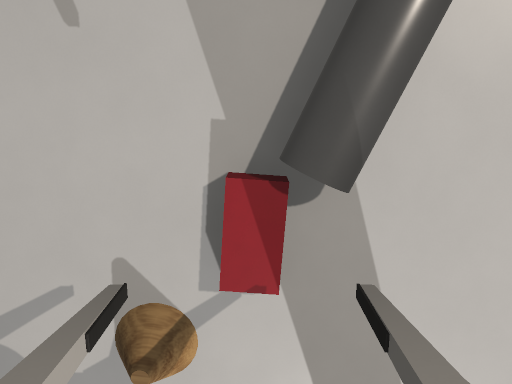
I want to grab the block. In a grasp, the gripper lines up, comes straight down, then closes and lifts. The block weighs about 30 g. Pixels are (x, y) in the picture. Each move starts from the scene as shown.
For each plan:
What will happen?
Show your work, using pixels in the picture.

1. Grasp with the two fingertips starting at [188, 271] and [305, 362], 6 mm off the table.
Way in: clear.
Between the pads: nothing. They close 4 mm to the side of it.
Answer: The fingers miss it, and close on air.

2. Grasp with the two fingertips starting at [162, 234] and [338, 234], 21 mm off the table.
Way in: clear.
Between the pads: nothing. They close 4 mm short of it.
Answer: The fingers miss it, and close on air.
